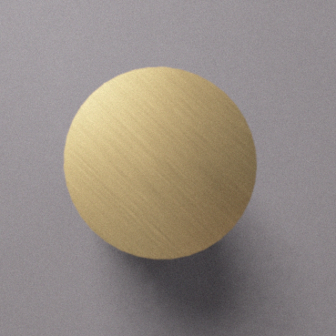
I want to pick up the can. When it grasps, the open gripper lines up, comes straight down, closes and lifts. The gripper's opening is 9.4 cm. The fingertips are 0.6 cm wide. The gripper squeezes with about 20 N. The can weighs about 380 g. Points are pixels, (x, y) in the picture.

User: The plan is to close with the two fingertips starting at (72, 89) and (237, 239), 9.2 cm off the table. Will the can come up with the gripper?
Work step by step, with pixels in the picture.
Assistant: Way in: clear.
The fingers overlap it by 1.8 cm from their tips.
Width at the pads: 7.3 cm
Once gripped, the pads press on it head-on.
Weight: about 380 g
Center of mass: (150, 172), 0.1 cm horizontally from the middle of where it's gripped
The pads can hold that.
Answer: Yes
